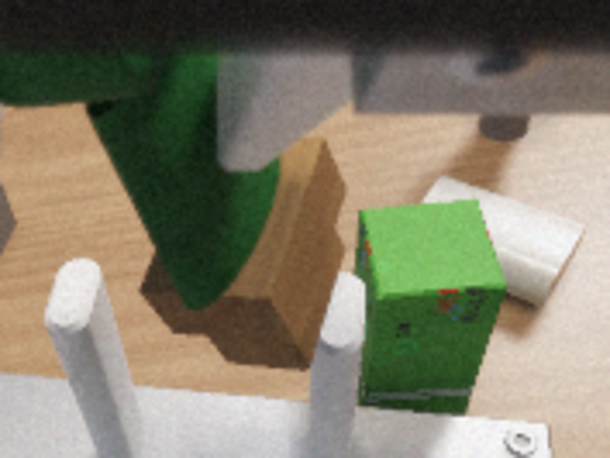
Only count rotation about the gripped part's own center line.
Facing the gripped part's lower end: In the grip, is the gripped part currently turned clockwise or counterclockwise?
counterclockwise
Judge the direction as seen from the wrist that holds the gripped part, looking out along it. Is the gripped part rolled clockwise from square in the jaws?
yes
